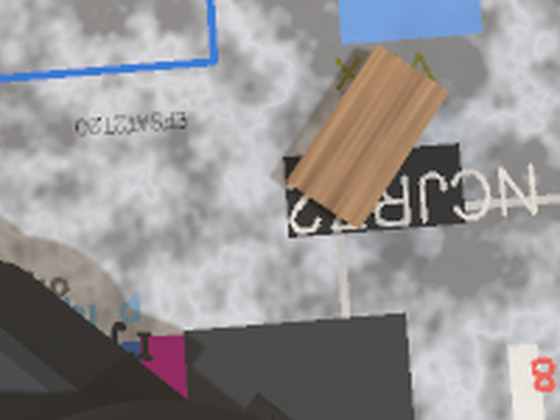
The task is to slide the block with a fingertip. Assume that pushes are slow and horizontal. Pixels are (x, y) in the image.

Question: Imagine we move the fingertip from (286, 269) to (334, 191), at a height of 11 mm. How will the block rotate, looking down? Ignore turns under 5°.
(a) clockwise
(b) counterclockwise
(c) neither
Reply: c
